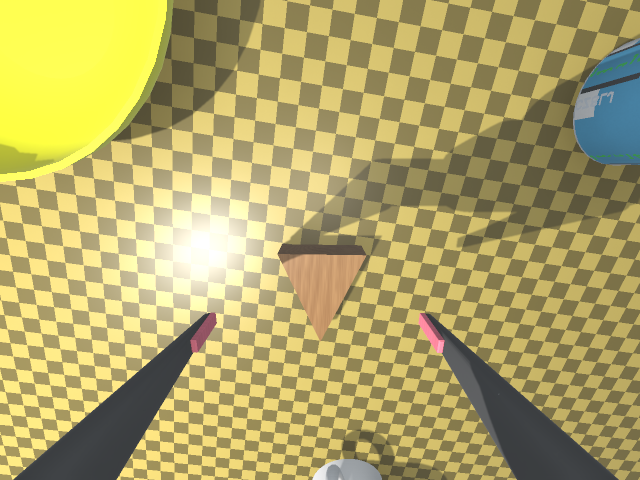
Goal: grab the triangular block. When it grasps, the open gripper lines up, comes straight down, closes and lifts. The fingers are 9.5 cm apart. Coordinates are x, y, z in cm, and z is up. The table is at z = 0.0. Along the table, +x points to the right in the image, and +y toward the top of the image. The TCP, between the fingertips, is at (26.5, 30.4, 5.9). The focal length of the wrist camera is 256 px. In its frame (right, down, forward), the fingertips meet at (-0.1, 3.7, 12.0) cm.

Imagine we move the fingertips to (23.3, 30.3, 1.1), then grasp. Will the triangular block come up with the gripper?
No

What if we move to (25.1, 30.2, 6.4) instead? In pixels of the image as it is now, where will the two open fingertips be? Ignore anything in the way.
(180, 325) and (390, 326)

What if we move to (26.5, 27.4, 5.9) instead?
(223, 368) and (412, 368)

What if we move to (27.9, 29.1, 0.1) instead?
(269, 286) and (404, 286)

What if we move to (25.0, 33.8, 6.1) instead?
(170, 248) and (393, 249)

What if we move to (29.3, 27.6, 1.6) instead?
(287, 316) and (430, 316)

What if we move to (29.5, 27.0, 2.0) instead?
(290, 328) and (436, 328)

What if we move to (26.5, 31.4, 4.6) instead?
(224, 284) and (411, 284)
